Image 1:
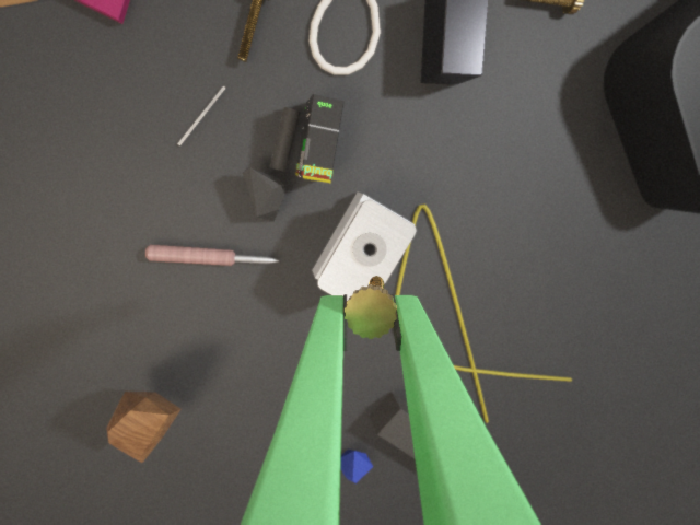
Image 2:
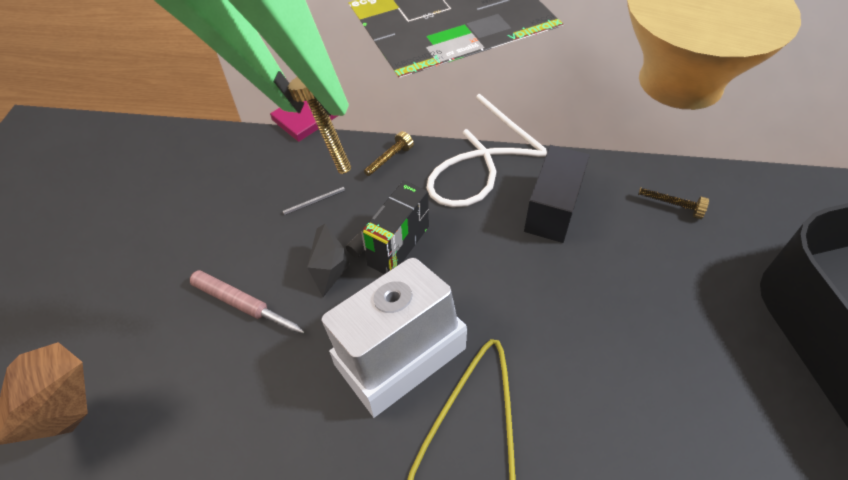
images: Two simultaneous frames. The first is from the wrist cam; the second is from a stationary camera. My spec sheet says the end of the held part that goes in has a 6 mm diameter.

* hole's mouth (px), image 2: (392, 295)
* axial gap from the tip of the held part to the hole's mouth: 83.8 mm
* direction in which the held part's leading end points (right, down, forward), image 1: [0.11, -0.15, 0.98]
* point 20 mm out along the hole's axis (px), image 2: (384, 269)
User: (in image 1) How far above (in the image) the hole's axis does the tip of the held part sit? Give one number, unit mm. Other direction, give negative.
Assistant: -3.1
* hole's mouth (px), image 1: (369, 249)
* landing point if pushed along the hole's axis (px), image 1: (367, 254)
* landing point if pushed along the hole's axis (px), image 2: (387, 299)
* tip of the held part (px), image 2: (344, 169)
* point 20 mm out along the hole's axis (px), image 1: (371, 254)
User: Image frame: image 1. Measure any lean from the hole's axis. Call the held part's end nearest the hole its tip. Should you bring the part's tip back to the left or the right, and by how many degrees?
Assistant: The left, 6°
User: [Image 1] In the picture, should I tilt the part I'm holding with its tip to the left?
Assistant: Yes
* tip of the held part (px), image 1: (376, 283)
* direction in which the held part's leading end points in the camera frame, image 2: [0.28, 0.74, 0.61]
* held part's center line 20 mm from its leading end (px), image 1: (374, 295)
